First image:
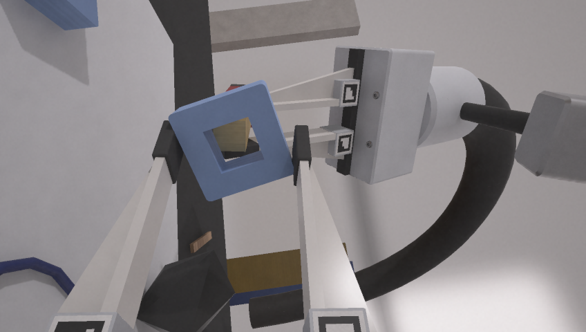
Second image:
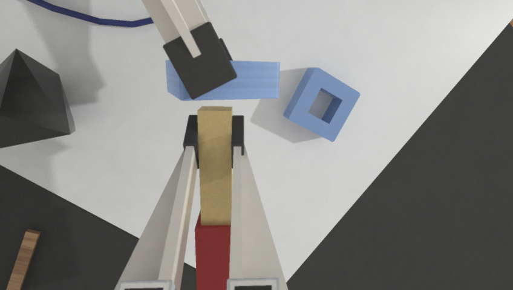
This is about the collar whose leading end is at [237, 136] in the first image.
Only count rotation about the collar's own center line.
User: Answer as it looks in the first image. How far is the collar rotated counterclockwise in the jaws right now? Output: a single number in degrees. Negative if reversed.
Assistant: 21
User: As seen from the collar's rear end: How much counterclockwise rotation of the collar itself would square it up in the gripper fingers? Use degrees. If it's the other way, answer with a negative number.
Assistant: -21
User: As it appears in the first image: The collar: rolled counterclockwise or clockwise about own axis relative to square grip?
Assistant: Counterclockwise
